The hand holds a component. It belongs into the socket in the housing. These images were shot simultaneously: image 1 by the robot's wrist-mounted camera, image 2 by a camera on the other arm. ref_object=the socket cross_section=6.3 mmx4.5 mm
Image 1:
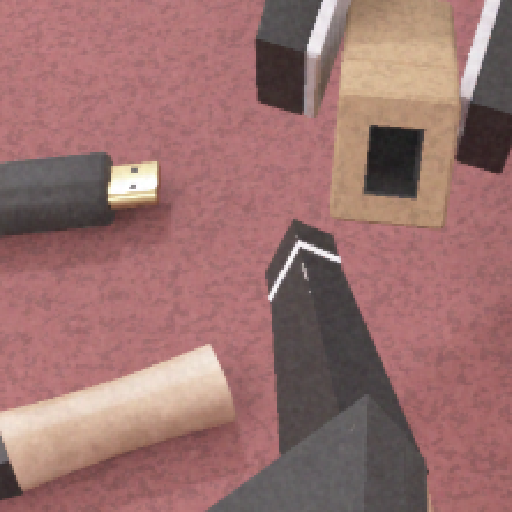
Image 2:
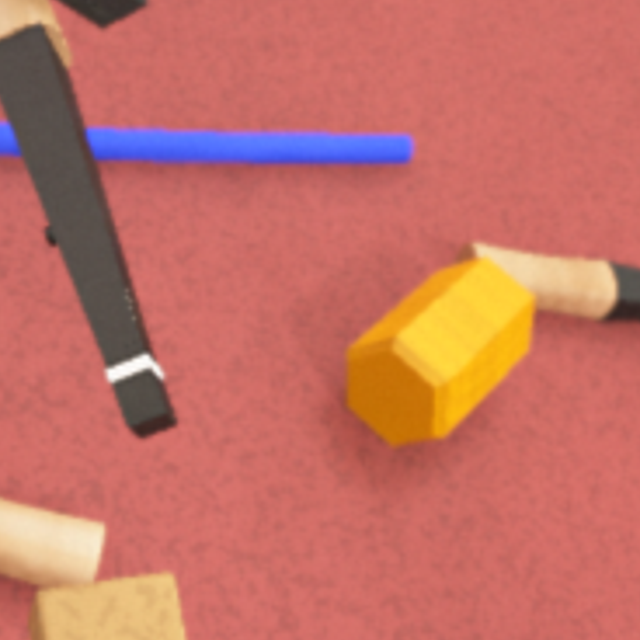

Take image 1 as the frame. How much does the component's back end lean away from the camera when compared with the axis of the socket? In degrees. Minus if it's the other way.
1

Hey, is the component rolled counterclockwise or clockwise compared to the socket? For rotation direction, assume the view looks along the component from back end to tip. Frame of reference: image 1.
Clockwise

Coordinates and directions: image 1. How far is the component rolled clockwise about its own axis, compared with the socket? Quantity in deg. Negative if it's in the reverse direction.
22

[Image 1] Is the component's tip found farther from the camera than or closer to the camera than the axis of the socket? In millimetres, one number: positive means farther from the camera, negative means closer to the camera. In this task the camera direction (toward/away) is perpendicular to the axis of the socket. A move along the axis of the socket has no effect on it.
2.6

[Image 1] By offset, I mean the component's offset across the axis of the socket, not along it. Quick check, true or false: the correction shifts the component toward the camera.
True

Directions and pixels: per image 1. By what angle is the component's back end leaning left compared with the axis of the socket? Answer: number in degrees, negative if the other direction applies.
-9

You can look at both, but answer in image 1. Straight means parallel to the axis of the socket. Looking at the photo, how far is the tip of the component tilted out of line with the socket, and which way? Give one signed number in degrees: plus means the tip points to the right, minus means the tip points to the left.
-9°
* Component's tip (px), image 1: (298, 252)
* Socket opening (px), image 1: (393, 162)
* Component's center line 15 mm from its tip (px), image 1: (318, 341)
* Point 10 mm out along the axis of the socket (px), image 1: (393, 208)
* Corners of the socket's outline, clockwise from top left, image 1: (372, 126), (422, 131), (414, 196), (365, 192)
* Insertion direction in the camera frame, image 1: [0.01, -0.58, 0.81]
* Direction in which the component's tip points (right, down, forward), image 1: [-0.14, -0.60, 0.79]
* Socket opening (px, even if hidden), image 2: (96, 595)
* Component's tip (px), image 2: (153, 426)
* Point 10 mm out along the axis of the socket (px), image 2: (77, 478)
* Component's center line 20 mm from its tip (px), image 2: (82, 224)
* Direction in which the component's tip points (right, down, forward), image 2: [0.32, 0.93, -0.17]
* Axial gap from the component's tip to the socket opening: 14.6 mm
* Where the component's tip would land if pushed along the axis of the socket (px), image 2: (182, 588)
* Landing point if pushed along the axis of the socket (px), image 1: (307, 182)

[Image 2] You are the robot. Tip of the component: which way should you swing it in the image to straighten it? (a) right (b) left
b

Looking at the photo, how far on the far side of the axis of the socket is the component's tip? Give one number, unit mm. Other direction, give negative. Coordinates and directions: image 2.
4.1

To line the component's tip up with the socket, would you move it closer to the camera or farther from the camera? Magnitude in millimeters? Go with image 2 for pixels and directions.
4.1 mm closer

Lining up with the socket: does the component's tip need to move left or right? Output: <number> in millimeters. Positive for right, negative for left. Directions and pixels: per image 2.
-7.1
